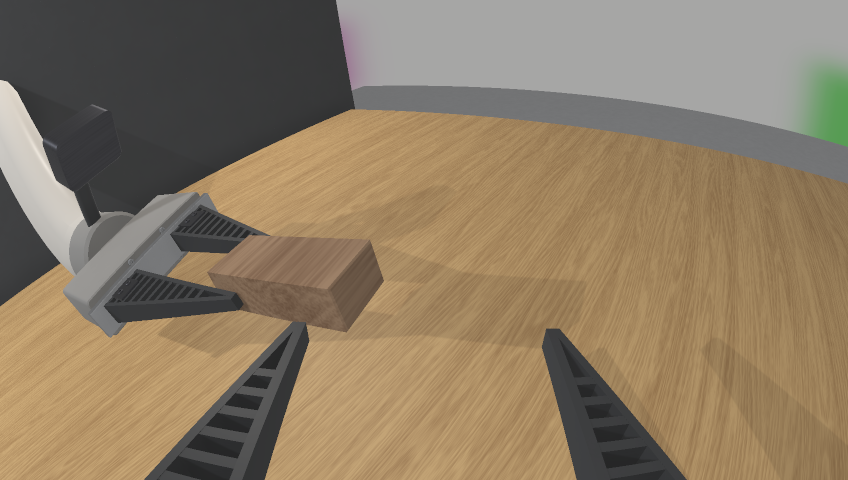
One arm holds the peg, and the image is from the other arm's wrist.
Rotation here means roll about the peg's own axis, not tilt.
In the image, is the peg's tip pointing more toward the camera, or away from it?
Toward
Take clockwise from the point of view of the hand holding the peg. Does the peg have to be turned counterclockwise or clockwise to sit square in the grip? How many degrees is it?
Clockwise, 7 degrees
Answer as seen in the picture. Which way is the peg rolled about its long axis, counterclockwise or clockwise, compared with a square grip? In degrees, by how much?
Clockwise, 7 degrees
